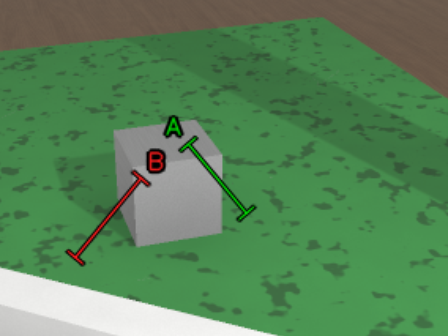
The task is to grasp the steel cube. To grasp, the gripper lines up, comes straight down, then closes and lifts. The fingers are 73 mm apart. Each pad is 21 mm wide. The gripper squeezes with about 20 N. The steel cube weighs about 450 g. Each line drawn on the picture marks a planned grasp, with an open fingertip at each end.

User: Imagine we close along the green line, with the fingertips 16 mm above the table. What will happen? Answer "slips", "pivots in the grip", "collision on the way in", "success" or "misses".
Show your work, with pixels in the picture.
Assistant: Open fingertips: (188, 144) and (246, 213)
Way in: clear.
The fingers overlap it by 22 mm from their tips.
Width at the pads: 38 mm
Once gripped, the pads press on it head-on.
Weight: about 450 g
Center of mass: (167, 181), 18 mm horizontally from the middle of where it's gripped
The pads can hold that.
Answer: success
